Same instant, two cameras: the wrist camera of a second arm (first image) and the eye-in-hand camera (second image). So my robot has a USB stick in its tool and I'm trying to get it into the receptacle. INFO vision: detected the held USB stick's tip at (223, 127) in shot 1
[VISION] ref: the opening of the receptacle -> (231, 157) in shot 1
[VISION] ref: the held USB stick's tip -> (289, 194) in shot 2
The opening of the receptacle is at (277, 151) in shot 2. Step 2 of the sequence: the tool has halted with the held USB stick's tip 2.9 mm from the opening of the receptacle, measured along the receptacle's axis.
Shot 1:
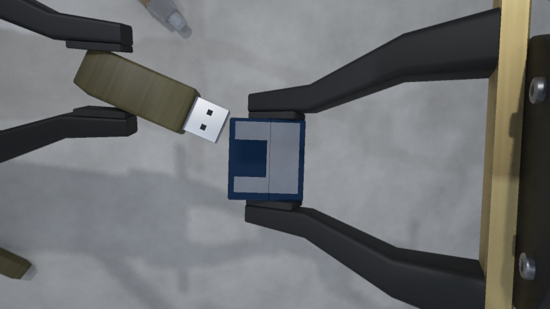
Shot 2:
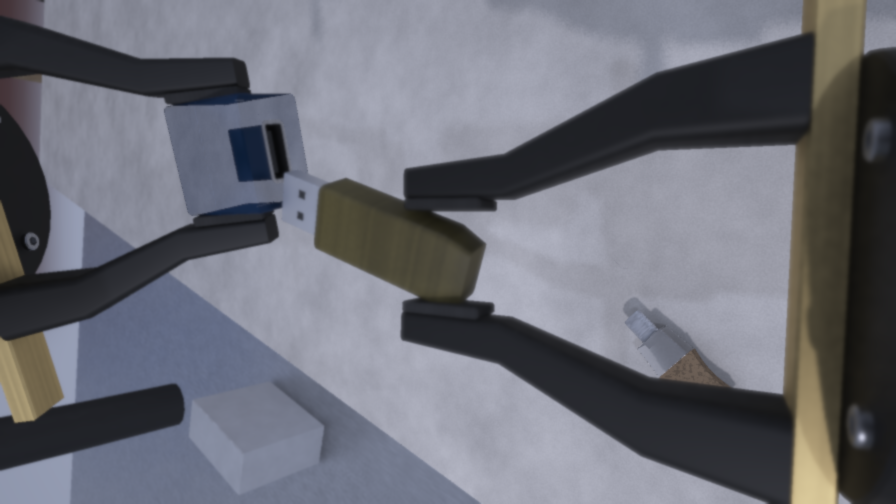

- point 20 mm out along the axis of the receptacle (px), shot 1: (173, 155)
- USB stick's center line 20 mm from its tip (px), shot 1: (167, 103)
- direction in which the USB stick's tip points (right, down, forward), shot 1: [0.92, 0.40, 0.04]
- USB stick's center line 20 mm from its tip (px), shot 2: (358, 224)
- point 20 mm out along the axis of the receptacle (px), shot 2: (346, 144)
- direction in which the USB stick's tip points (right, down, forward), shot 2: [-0.87, -0.37, 0.34]
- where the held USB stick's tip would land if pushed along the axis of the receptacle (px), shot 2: (279, 195)
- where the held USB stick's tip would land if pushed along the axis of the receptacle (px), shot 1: (231, 127)

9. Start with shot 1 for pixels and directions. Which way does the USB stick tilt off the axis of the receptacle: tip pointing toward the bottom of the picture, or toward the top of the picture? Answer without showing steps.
down

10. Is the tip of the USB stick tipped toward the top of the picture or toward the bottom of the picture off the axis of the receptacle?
down

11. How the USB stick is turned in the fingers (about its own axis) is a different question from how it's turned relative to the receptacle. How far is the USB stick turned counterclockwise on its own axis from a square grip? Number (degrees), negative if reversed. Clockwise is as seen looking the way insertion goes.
18

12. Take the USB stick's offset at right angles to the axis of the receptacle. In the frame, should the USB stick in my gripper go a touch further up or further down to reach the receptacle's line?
down

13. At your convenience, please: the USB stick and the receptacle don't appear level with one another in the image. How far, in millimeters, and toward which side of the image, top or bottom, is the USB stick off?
Toward the top, 10.1 mm

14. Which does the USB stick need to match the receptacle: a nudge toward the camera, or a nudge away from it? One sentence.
It needs a nudge away from the camera.

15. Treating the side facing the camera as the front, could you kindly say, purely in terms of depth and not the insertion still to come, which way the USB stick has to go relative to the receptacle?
Toward the back
